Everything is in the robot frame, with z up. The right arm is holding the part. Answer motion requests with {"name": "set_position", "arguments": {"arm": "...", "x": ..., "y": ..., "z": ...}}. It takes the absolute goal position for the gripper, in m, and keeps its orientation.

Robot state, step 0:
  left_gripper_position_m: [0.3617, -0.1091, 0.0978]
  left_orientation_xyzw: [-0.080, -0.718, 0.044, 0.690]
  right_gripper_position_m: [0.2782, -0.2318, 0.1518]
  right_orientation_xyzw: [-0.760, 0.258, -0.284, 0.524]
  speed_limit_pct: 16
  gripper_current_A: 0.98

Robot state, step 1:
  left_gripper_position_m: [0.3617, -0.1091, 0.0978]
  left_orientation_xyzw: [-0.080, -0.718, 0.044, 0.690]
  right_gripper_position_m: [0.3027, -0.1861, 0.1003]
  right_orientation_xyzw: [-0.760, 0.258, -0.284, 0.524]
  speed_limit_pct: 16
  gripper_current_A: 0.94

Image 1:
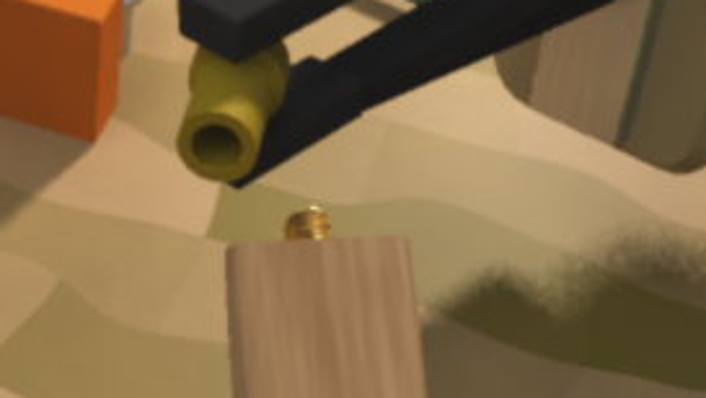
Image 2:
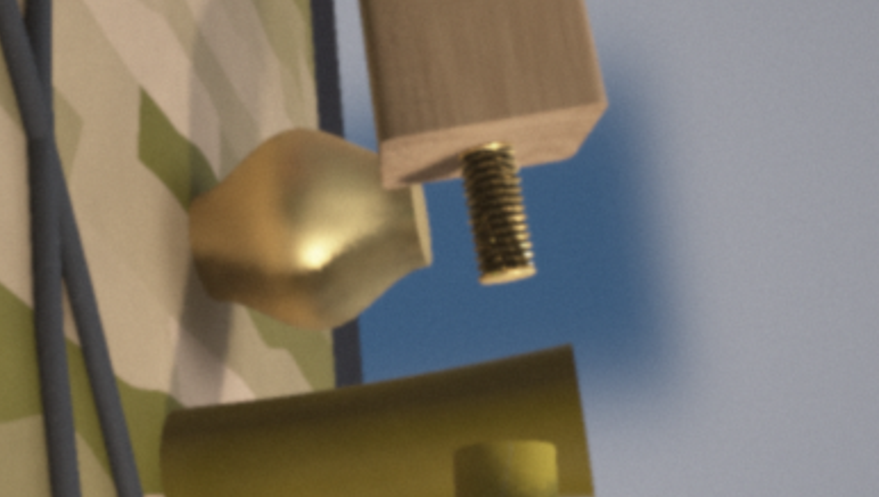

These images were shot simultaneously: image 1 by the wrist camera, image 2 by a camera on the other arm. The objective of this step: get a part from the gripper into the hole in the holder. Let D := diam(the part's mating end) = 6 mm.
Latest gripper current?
0.94 A
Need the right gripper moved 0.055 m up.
{"name": "set_position", "arguments": {"arm": "right", "x": 0.3027, "y": -0.1861, "z": 0.1553}}
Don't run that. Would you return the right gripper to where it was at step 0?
{"name": "set_position", "arguments": {"arm": "right", "x": 0.2782, "y": -0.2318, "z": 0.1518}}
